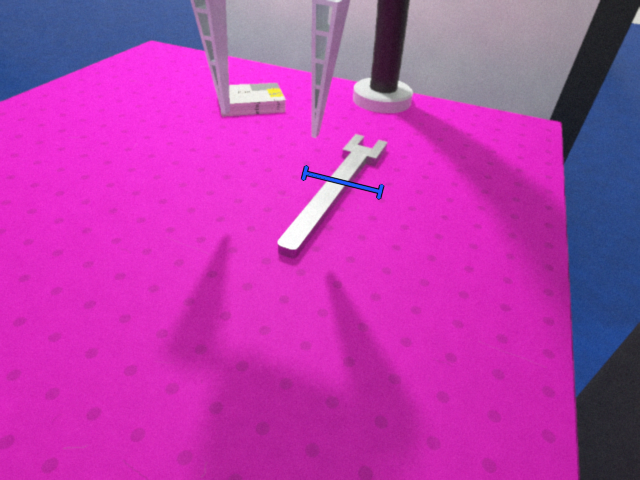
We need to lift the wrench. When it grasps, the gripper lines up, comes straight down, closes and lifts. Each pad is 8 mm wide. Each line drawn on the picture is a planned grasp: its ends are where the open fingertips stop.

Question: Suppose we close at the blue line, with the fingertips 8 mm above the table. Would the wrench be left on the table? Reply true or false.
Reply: false

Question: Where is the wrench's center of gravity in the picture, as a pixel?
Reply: (339, 182)
